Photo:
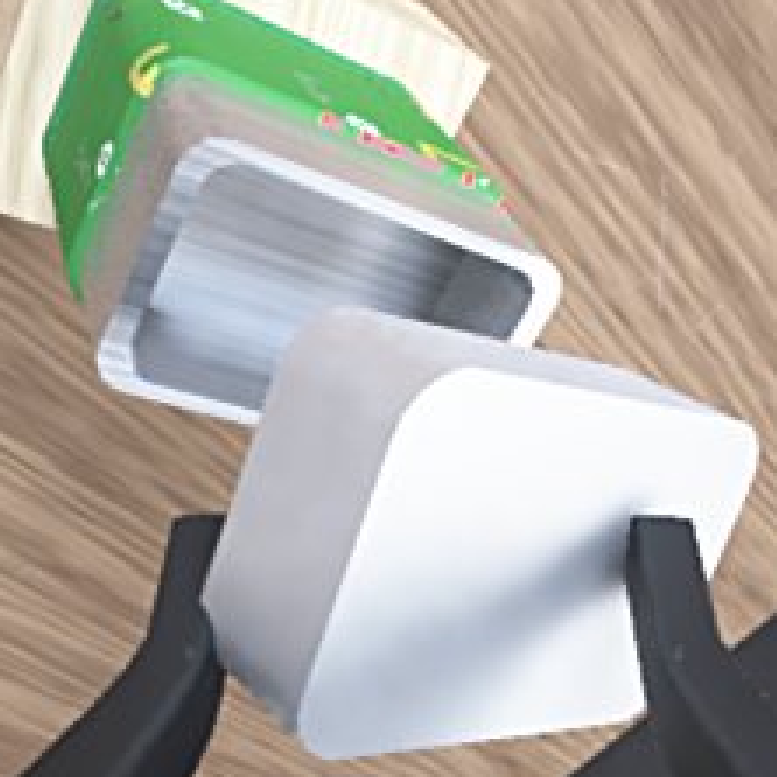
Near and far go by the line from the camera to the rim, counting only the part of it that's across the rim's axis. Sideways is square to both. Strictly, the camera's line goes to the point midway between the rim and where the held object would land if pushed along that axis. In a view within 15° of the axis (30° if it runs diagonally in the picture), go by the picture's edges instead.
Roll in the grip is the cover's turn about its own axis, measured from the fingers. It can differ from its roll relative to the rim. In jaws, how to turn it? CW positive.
-25°
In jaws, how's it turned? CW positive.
+25°
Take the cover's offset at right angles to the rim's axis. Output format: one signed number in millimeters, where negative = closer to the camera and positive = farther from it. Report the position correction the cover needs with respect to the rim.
-8
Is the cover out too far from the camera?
Yes
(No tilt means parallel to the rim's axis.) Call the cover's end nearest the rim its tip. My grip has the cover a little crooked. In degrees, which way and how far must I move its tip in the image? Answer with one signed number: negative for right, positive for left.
-21°
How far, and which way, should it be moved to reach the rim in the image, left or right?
1 mm left
